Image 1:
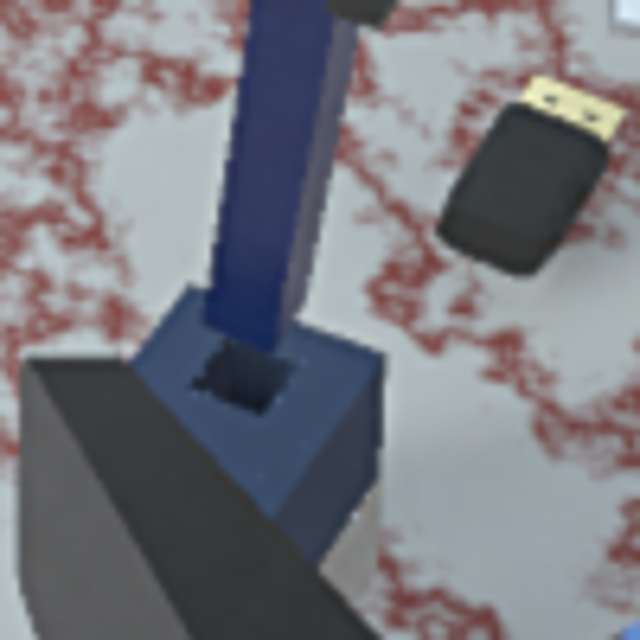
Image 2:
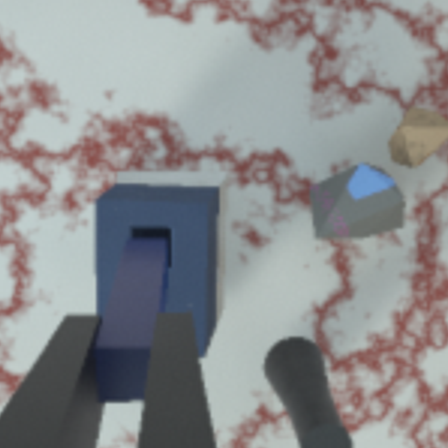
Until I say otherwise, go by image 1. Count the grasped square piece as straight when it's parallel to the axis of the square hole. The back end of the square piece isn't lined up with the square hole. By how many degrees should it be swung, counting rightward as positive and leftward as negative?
-6°

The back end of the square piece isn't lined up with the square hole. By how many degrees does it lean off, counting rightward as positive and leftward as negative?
+6°

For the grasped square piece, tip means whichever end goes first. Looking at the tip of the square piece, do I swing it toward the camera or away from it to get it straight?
Toward

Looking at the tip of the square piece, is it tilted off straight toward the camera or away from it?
Away

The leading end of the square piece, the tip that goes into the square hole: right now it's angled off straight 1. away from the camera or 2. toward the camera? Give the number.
1
